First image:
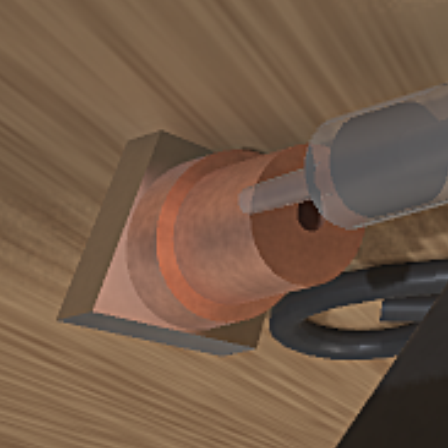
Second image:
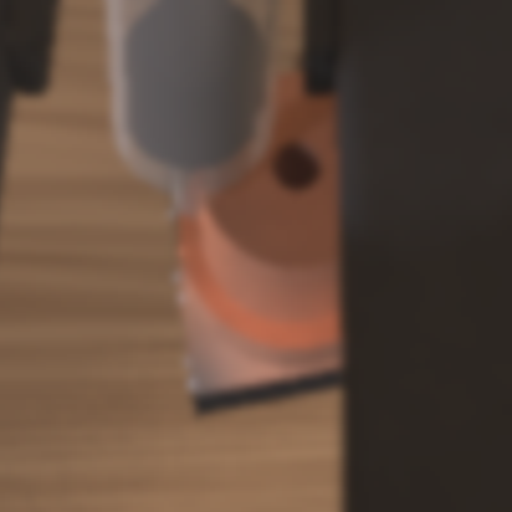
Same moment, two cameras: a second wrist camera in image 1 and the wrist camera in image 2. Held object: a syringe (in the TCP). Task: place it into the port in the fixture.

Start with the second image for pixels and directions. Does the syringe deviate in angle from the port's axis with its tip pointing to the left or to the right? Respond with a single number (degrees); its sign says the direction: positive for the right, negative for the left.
-2
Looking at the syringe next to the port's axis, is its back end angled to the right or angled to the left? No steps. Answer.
Right
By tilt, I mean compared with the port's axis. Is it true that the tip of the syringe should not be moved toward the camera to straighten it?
Yes
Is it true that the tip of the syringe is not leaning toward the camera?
No
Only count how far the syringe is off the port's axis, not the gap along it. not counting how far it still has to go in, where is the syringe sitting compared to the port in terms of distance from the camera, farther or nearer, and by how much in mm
nearer, 3 mm
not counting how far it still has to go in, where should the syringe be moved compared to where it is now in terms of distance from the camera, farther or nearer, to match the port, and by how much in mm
farther, 3 mm
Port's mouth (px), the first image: (312, 212)
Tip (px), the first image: (250, 200)
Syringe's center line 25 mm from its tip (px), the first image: (433, 146)
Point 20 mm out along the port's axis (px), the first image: (444, 176)
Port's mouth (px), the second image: (296, 165)
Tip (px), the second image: (193, 198)
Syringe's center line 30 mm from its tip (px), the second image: (194, 5)
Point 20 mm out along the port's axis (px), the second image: (302, 51)
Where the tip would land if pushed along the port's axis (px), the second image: (193, 202)
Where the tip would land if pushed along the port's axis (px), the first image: (244, 202)
